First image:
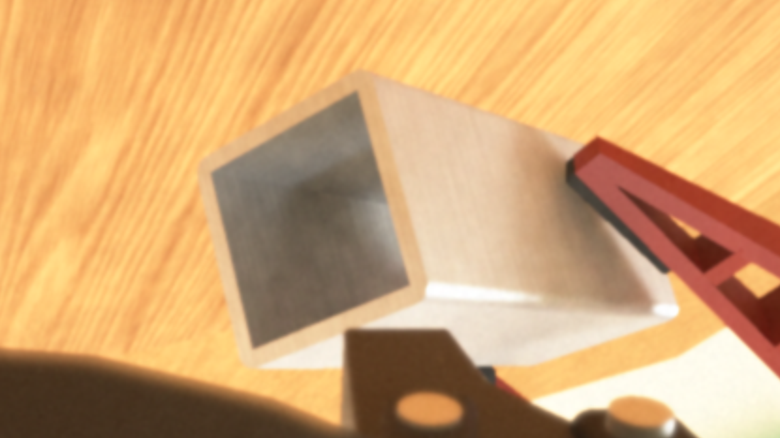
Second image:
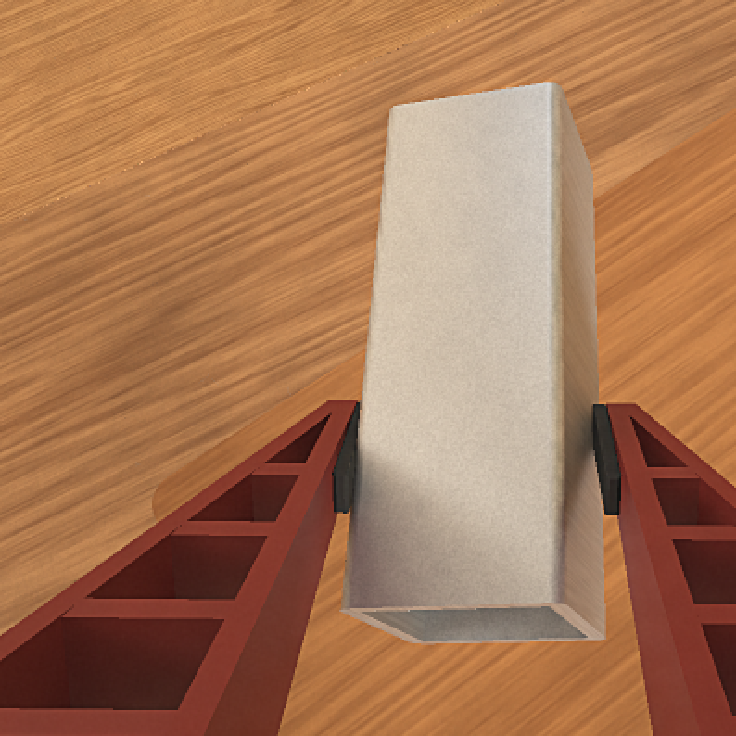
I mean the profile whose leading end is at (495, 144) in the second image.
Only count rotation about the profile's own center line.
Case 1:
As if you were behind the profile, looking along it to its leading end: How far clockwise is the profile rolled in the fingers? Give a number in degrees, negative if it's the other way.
-15
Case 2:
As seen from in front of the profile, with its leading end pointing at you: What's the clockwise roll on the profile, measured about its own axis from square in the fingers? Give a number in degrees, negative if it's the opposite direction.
15
